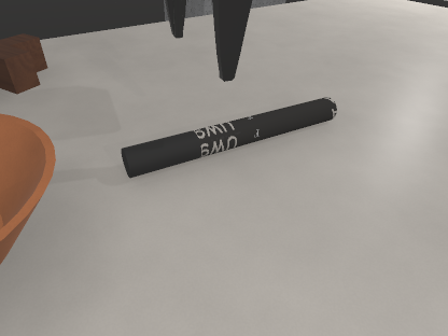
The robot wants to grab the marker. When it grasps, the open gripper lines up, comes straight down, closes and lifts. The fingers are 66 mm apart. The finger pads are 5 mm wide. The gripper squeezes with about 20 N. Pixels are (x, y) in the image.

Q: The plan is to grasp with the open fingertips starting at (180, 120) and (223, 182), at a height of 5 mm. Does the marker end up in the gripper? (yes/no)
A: yes
